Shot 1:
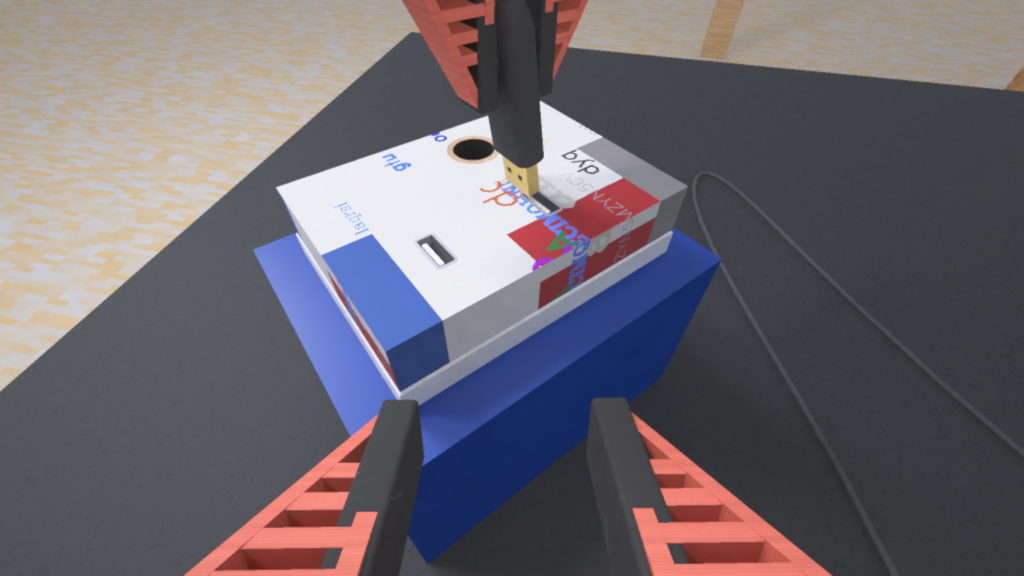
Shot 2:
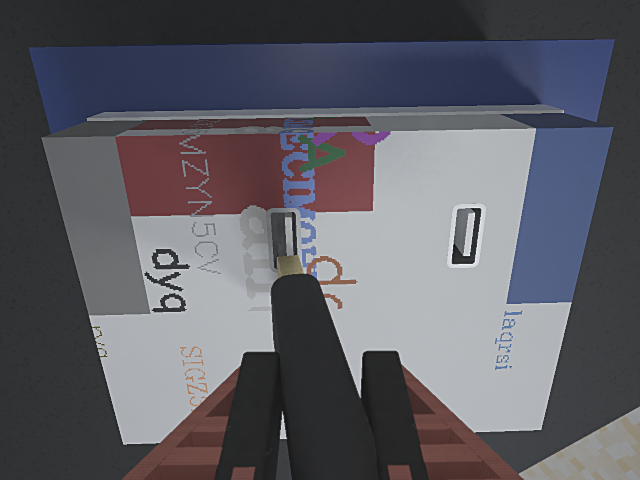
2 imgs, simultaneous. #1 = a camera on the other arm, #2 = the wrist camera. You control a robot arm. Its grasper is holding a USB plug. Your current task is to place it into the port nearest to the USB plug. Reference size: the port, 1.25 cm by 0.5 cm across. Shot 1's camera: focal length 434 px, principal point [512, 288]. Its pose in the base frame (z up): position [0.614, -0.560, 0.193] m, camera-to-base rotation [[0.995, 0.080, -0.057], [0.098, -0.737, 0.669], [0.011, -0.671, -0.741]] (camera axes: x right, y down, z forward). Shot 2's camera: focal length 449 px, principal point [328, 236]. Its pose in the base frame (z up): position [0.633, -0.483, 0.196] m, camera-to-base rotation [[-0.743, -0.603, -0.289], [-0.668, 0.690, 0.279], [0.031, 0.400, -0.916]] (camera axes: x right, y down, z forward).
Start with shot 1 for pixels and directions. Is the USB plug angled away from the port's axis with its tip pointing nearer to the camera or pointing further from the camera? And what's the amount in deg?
further, 6°
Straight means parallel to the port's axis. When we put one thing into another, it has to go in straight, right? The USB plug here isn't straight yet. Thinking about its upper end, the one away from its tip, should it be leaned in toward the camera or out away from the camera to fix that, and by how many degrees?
Out away from the camera, 6 degrees.
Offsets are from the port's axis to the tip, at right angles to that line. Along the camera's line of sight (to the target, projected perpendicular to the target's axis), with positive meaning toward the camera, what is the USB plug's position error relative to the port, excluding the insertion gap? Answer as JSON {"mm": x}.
{"mm": -6.2}
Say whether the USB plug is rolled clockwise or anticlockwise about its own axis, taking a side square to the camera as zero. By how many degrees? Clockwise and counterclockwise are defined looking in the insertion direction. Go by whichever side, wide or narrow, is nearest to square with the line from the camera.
anticlockwise, 32°
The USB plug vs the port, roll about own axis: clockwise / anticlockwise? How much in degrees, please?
clockwise, 1°
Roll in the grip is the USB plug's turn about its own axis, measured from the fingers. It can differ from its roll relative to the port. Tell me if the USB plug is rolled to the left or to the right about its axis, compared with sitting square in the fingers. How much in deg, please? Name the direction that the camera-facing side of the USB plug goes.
0°
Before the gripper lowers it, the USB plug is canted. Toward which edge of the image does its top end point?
Left
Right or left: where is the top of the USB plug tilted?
left
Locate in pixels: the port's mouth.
[541, 201]
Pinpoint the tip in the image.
[522, 185]
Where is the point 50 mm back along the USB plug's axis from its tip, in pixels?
[499, 7]
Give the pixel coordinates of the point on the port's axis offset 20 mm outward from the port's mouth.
[545, 140]
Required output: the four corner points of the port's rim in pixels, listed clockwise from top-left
[522, 194], [534, 188], [560, 208], [548, 214]
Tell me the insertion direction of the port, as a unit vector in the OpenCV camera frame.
[-0.01, 0.67, 0.74]
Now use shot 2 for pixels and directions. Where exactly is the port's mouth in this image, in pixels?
[284, 241]
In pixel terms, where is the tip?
[288, 281]
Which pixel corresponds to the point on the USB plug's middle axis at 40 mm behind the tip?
[324, 434]
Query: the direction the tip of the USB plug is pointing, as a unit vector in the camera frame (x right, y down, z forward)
[-0.19, -0.40, 0.90]
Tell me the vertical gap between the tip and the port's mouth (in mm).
1.2 mm
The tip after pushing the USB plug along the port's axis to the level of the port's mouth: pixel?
[288, 278]
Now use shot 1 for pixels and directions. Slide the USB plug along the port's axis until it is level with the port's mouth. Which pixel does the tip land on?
[522, 188]
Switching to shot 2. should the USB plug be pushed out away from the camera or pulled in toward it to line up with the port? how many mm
pulled in toward the camera, 8.4 mm
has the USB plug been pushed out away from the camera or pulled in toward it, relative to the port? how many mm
pushed out away from the camera, 8.4 mm
